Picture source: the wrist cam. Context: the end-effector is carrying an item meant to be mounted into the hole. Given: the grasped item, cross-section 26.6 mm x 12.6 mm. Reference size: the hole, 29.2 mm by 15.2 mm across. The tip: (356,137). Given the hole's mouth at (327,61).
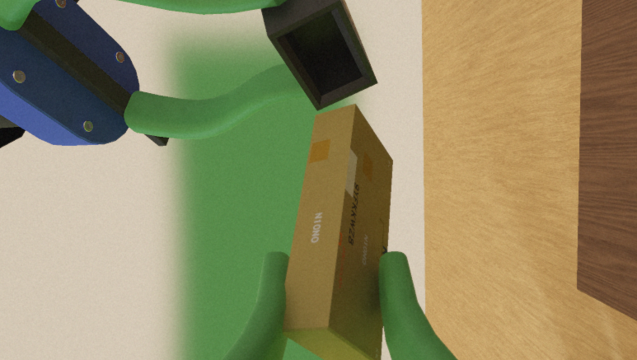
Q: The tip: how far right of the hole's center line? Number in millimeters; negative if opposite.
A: 1

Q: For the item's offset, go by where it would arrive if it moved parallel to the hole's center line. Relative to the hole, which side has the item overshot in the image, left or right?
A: Right

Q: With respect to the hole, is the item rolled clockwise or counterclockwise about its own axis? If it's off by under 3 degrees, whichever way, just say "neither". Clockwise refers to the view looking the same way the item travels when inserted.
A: Counterclockwise

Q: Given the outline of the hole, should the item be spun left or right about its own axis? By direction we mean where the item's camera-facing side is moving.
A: Right

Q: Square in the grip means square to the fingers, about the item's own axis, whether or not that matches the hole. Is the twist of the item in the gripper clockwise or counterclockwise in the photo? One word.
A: counterclockwise

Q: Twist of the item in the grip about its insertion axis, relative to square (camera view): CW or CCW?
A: CCW

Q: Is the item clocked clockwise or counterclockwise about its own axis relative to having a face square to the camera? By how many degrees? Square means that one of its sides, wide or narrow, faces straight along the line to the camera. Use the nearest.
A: Counterclockwise, 30 degrees

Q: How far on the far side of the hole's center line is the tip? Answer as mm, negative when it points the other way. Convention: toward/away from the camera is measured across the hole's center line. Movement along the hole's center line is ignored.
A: 8

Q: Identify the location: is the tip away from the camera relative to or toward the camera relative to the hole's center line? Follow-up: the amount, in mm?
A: Away, 8 mm
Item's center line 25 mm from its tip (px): (347,208)
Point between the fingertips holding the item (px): (334,271)
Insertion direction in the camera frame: [-0.22, -0.81, 0.54]
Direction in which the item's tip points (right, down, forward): [0.12, -0.83, 0.55]
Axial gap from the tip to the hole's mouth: 25 mm
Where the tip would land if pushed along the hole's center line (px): (336,78)
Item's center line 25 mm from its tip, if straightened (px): (379,207)
